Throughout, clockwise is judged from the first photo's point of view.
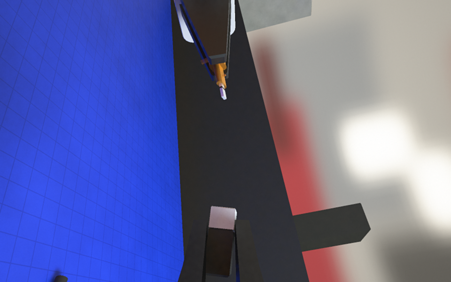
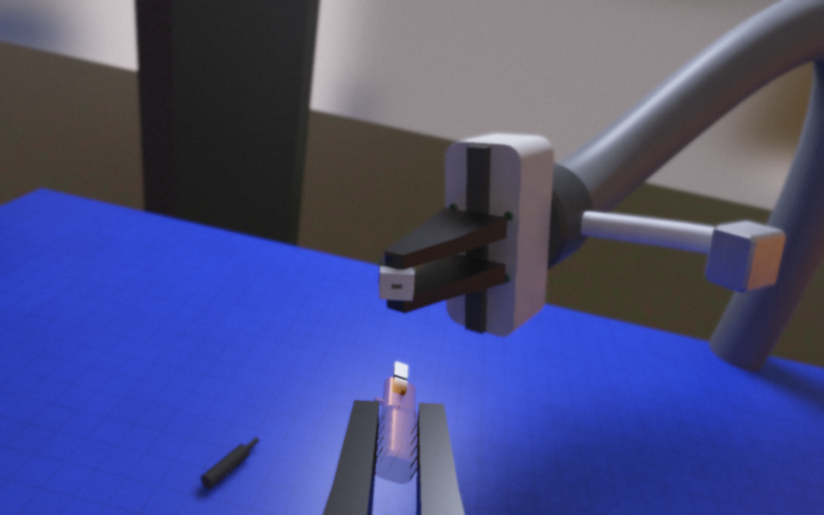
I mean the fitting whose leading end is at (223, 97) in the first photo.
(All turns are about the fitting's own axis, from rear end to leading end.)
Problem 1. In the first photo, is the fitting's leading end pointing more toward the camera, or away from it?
toward

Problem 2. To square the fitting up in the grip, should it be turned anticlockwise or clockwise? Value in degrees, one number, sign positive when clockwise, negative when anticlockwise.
20
